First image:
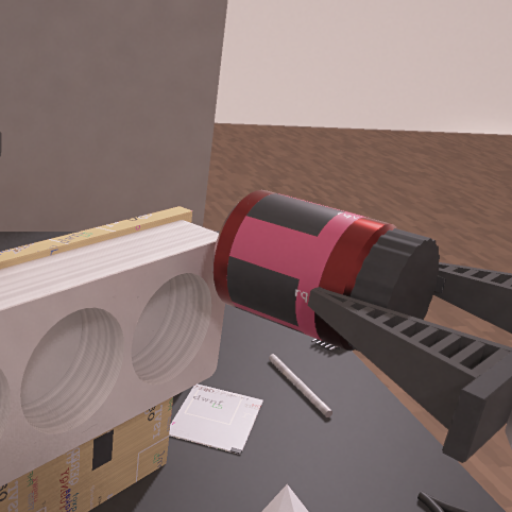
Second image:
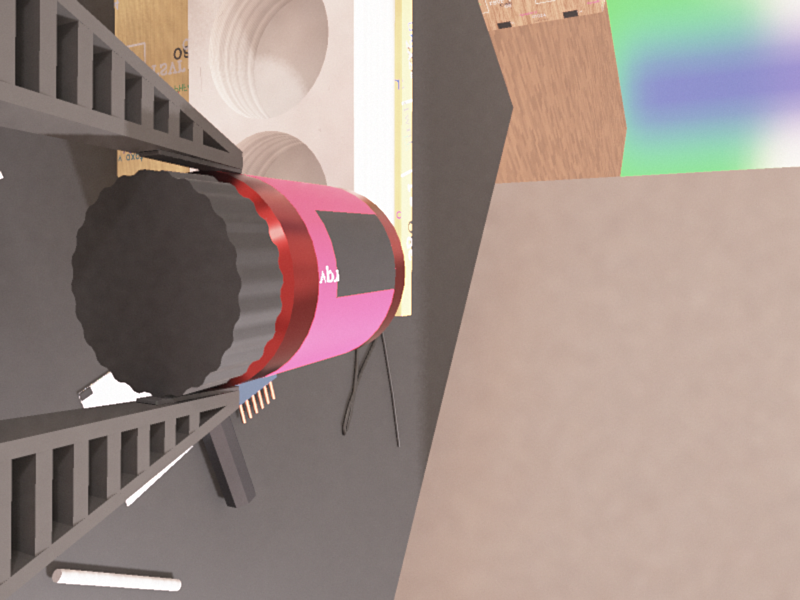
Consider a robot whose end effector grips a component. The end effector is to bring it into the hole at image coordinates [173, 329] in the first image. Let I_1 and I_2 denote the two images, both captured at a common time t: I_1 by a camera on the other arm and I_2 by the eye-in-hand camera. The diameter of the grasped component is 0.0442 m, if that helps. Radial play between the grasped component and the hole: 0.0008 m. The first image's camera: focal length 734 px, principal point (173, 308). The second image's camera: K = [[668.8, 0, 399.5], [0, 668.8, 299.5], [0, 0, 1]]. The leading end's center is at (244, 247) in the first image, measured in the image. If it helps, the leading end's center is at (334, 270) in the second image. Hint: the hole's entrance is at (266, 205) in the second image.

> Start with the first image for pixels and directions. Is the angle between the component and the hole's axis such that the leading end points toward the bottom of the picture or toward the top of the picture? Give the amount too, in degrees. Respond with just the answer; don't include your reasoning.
down, 2°

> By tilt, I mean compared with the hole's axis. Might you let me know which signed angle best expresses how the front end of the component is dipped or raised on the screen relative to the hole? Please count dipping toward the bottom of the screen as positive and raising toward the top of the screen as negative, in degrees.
+2°

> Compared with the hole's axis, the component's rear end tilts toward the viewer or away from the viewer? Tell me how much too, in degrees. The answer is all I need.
away, 1°

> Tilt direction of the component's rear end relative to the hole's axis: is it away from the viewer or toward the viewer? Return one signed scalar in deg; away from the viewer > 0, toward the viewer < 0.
1

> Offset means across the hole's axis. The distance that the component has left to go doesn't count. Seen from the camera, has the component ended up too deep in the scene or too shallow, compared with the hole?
Too deep

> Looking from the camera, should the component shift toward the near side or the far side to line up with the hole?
Near side

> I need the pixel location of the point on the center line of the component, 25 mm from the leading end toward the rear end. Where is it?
(303, 266)

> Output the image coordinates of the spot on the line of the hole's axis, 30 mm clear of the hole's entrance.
(235, 360)

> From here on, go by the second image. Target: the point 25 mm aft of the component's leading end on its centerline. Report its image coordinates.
(280, 274)

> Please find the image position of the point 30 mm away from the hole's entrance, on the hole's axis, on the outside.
(196, 196)

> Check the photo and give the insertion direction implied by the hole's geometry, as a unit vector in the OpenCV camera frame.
[0.45, -0.04, 0.89]

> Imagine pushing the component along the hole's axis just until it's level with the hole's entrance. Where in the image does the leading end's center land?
(360, 270)

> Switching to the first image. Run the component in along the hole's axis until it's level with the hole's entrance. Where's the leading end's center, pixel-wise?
(216, 236)
